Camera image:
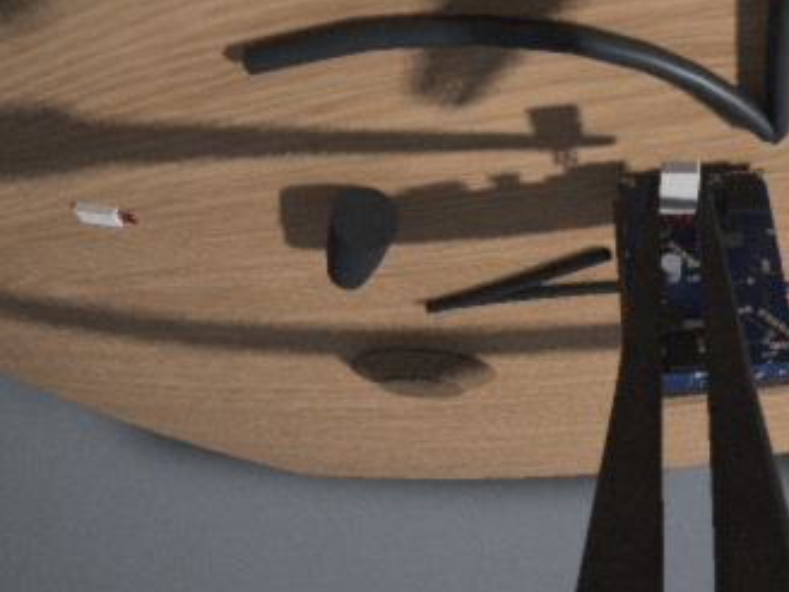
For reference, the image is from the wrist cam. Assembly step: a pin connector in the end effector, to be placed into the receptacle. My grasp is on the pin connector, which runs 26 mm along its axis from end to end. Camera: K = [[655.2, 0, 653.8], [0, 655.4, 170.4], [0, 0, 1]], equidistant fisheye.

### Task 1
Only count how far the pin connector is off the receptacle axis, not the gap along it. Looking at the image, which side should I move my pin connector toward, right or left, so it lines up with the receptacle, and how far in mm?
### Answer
Right, 11.7 mm

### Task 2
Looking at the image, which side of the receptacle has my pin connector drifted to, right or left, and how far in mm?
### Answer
Left, 11.7 mm
